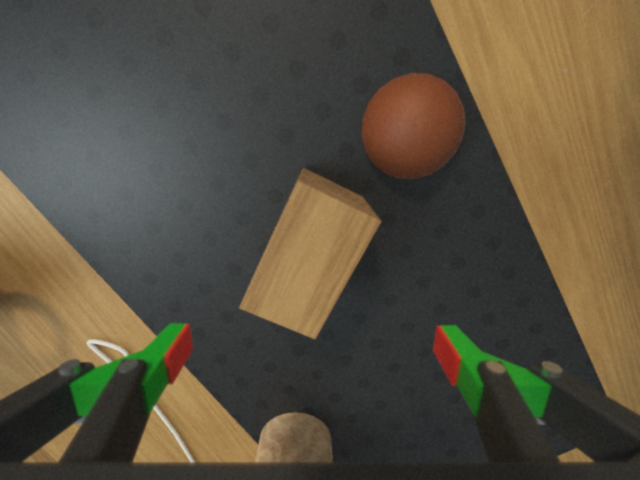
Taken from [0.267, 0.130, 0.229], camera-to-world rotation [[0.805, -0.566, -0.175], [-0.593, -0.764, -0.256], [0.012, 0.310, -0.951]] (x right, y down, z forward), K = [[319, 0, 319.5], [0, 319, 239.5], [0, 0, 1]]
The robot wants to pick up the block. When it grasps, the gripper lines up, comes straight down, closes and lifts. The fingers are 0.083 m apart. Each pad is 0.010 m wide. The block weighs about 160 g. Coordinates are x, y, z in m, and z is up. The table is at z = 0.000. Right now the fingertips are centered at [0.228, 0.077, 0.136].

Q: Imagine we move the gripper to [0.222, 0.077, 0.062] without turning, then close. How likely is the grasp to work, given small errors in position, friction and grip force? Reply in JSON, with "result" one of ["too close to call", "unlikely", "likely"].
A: {"result": "likely"}

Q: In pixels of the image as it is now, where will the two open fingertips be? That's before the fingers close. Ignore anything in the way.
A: [233, 263] and [380, 264]

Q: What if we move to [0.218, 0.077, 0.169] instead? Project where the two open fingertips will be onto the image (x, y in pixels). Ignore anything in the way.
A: [112, 437] and [444, 437]

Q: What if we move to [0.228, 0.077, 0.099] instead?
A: [222, 287] and [405, 288]

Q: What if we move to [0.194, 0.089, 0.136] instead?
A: [98, 363] and [335, 364]

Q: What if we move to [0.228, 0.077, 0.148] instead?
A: [176, 361] and [449, 363]
